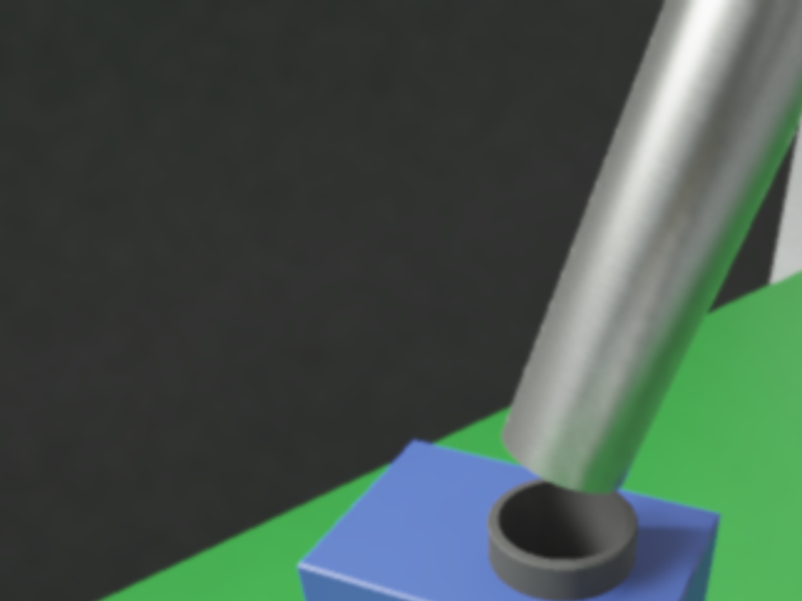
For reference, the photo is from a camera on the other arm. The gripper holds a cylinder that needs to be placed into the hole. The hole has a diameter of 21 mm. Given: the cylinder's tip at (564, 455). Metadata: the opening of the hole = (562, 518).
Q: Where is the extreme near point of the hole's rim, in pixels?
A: (561, 560)
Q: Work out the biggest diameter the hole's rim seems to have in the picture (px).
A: 129 px
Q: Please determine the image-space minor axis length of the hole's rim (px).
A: 79 px
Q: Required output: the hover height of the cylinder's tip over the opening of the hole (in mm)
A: 12 mm
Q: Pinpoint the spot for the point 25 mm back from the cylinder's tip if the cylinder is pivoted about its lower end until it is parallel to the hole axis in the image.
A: (568, 298)
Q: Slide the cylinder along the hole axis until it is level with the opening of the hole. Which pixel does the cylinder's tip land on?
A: (562, 518)
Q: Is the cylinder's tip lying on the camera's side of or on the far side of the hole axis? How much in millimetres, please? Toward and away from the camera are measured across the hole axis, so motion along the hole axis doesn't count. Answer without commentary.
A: 0 mm
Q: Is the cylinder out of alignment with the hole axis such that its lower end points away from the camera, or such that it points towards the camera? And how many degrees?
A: Towards, 8°
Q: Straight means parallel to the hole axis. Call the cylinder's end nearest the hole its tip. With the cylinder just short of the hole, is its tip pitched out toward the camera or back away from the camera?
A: Out toward the camera
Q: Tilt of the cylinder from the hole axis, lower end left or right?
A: Left
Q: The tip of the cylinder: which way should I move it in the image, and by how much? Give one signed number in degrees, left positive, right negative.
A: -20°
